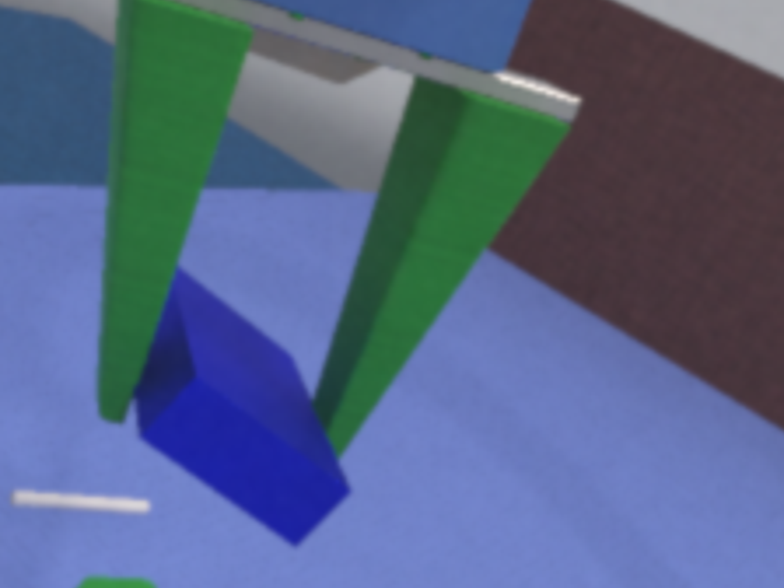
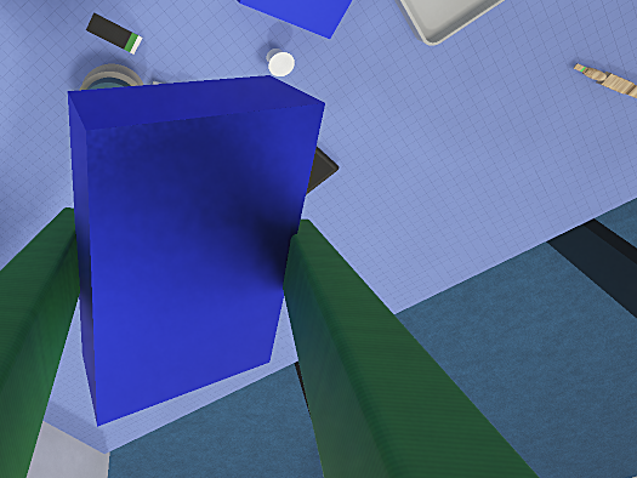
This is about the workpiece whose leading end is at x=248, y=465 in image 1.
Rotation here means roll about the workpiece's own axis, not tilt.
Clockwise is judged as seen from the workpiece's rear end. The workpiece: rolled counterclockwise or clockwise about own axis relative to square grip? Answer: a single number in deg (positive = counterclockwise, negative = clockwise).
25

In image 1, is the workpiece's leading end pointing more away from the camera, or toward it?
Toward
